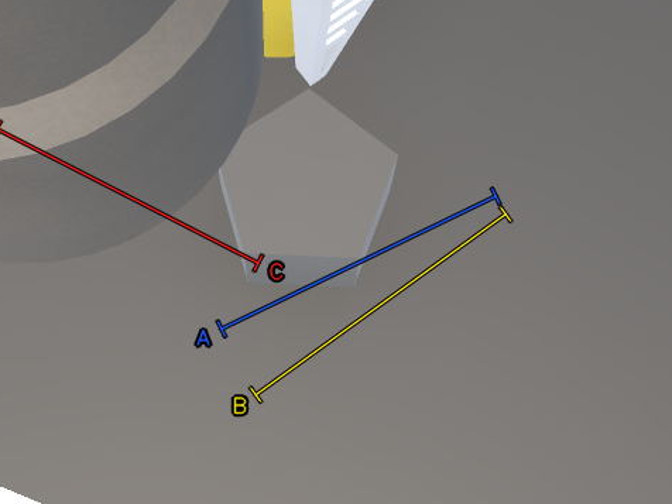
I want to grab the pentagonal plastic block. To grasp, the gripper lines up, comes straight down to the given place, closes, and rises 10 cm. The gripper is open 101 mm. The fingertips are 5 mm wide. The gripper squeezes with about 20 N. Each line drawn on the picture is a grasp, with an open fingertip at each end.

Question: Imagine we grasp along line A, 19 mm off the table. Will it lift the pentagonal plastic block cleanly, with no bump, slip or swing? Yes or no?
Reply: No
